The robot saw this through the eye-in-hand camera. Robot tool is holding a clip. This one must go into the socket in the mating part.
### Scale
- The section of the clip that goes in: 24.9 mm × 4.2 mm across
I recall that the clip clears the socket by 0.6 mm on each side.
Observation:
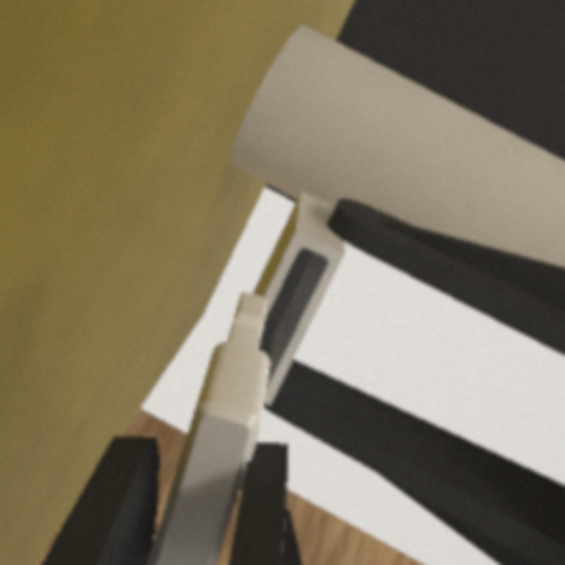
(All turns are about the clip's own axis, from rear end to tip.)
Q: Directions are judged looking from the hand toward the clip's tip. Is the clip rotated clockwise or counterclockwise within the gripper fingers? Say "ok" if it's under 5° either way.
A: Clockwise

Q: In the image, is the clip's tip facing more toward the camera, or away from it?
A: Away
